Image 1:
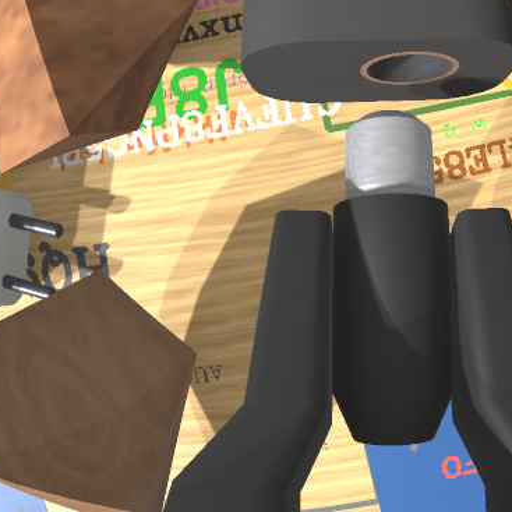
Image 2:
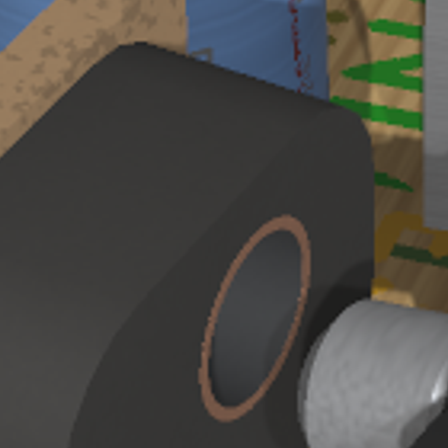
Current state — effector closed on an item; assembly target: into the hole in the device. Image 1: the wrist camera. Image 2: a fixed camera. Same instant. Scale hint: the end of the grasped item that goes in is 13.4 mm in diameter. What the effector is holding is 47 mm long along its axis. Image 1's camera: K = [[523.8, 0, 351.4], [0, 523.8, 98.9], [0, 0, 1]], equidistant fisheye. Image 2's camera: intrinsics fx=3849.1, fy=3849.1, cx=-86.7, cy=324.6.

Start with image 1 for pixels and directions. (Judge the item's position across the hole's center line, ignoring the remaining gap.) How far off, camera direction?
0.8 mm too close to the camera.
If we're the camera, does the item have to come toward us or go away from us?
away from us
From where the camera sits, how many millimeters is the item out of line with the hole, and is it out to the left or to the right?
4.0 mm, to the left
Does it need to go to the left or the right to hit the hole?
right
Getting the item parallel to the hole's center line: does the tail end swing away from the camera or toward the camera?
away
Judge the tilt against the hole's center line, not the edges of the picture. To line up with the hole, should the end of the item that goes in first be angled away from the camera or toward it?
toward
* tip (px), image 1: [388, 122]
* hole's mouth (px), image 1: [410, 69]
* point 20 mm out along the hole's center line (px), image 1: [417, 192]
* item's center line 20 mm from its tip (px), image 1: [391, 249]
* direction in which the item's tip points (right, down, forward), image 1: [0.00, -0.89, 0.45]
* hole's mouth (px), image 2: [256, 318]
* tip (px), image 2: [333, 384]
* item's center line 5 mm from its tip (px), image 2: [391, 397]
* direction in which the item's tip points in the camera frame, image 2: [-0.78, -0.17, 0.61]
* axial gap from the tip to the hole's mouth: 8.9 mm
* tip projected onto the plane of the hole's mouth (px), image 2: [228, 346]
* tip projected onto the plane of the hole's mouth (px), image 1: [385, 69]
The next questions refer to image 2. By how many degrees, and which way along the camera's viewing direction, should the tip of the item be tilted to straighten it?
9° toward the camera
